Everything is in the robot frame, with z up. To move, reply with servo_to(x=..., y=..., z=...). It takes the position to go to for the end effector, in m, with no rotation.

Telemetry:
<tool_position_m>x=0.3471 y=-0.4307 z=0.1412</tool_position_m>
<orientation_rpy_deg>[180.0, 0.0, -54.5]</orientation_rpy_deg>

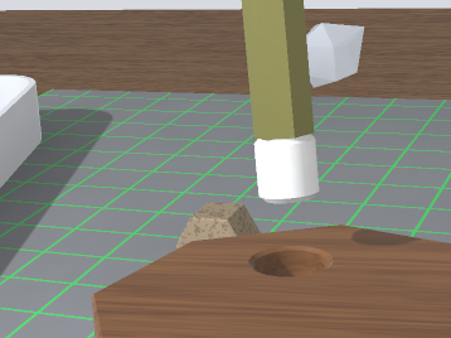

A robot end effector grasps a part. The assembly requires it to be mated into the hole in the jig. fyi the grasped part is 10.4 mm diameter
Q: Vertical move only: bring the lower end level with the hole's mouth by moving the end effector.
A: servo_to(x=0.3471, y=-0.4307, z=0.1300)
